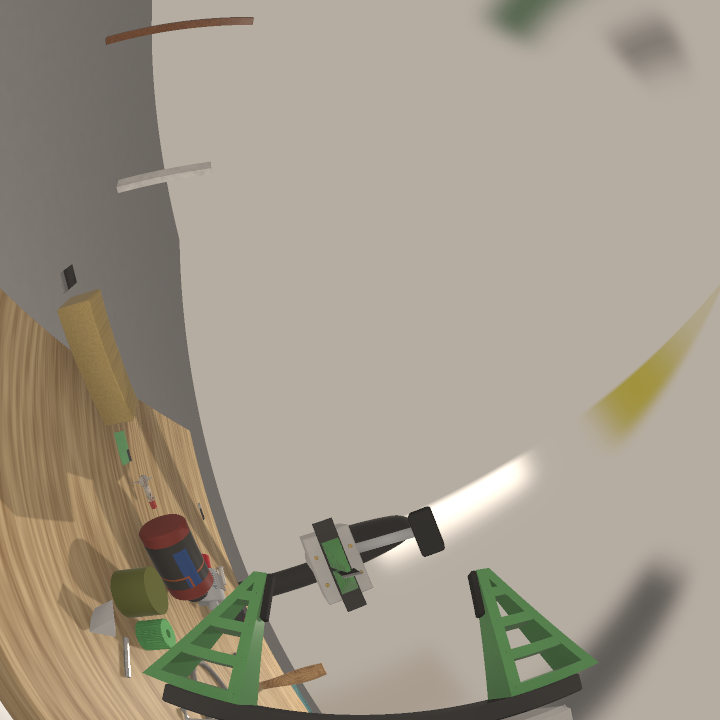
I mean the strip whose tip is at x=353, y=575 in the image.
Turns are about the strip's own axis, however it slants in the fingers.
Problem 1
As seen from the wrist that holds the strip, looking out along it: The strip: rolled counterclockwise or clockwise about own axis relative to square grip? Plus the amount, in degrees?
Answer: counterclockwise, 9 degrees
